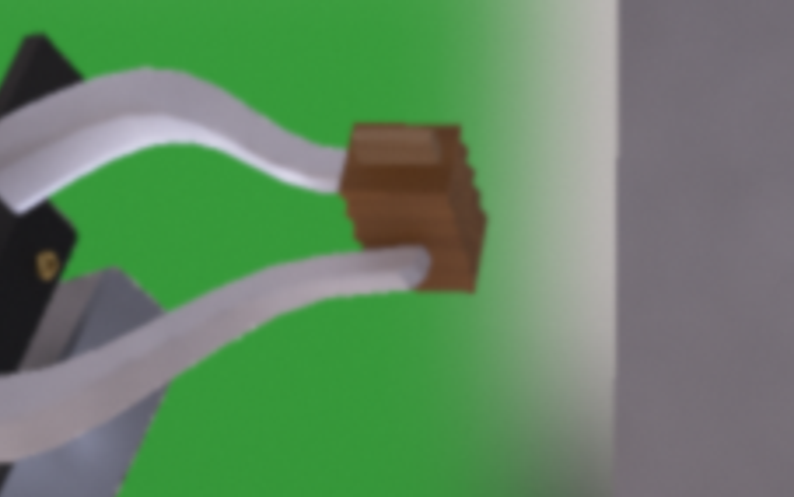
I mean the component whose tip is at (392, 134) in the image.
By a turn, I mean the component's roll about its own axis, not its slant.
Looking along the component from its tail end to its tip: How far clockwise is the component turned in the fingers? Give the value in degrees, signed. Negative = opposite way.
+7
